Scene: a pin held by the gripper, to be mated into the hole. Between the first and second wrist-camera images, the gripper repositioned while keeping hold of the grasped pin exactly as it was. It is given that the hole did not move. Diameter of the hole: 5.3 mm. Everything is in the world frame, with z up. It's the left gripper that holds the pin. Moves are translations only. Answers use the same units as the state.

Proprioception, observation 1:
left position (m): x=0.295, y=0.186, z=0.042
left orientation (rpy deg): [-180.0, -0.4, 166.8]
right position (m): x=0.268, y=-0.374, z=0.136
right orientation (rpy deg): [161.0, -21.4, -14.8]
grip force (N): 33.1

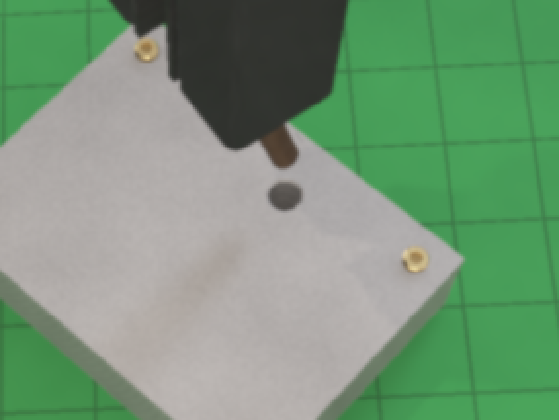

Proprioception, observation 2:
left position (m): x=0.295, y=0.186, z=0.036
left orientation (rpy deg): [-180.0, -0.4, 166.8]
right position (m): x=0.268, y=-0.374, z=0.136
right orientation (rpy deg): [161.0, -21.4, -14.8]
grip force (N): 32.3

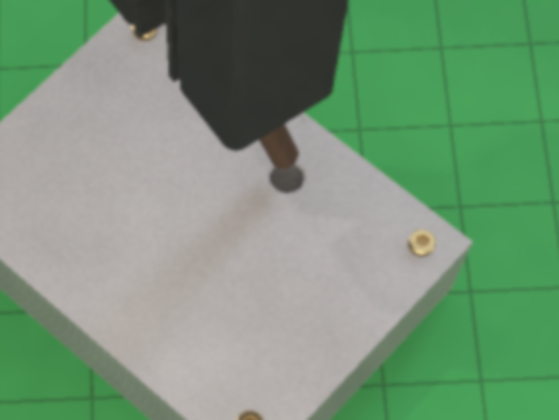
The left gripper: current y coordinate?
0.186
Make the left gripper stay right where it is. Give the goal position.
x=0.295, y=0.186, z=0.036
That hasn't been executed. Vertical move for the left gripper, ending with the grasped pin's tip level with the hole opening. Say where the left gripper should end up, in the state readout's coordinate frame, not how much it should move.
x=0.295, y=0.186, z=0.032
